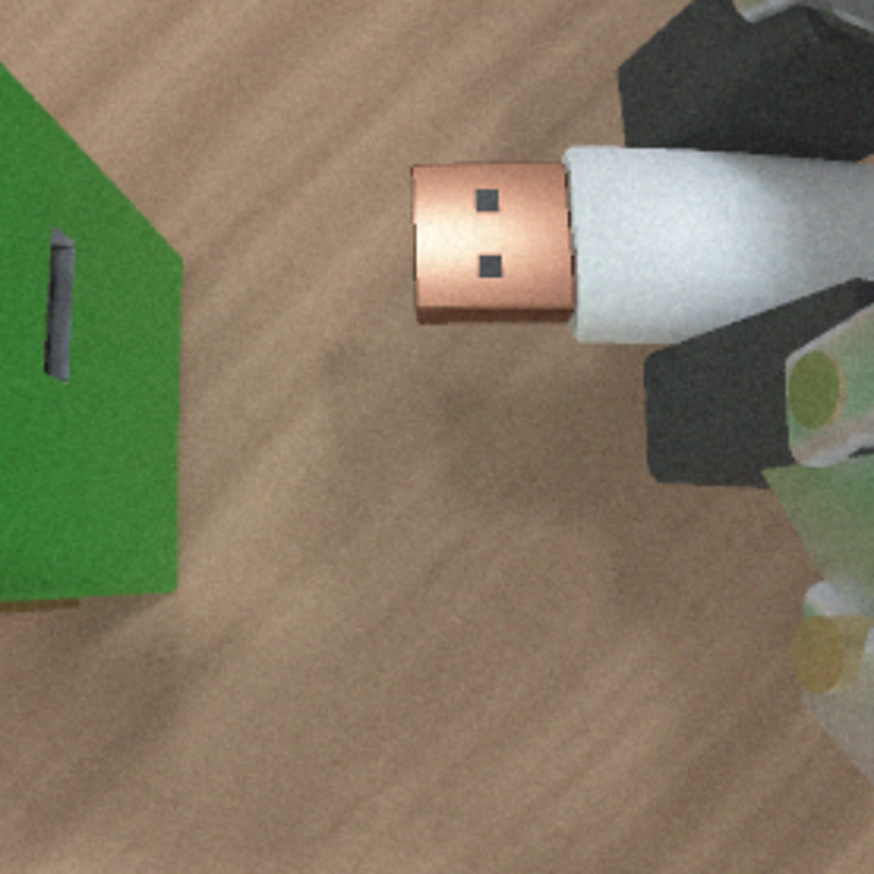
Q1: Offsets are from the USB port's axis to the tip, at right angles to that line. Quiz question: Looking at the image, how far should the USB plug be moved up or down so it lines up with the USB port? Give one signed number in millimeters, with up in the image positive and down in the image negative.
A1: -2.9 mm

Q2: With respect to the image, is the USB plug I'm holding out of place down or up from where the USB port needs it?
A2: up

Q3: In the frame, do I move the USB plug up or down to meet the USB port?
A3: down

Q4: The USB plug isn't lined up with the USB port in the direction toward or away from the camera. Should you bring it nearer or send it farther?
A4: Nearer
